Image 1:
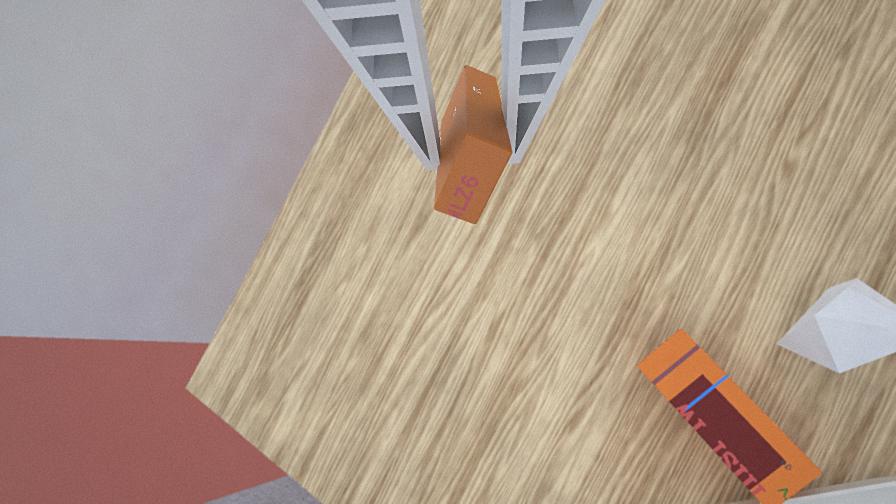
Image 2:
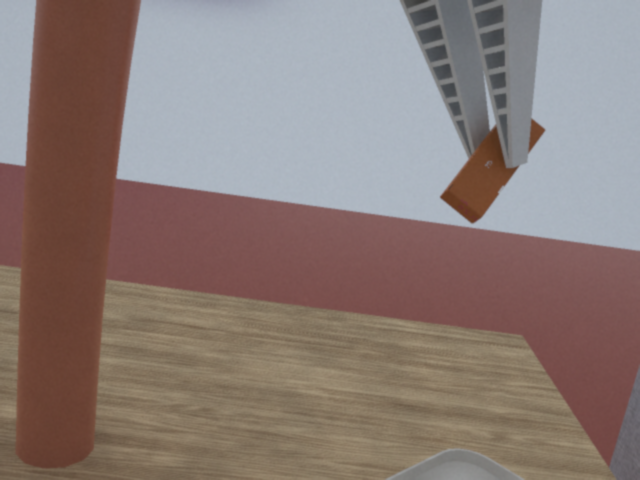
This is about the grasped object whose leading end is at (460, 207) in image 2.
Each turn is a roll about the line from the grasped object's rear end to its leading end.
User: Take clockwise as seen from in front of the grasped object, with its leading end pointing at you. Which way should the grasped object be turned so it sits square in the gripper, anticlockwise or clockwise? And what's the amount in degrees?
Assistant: clockwise, 27.4 deg

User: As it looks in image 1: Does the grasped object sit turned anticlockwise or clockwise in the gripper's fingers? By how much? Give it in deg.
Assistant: clockwise, 27.4 deg

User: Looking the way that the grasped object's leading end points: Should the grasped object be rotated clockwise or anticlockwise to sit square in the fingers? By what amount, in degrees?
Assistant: anticlockwise, 27.4 deg

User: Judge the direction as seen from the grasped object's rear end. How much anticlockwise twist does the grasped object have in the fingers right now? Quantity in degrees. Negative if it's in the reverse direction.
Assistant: -27.4

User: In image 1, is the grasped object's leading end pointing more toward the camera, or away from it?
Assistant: away
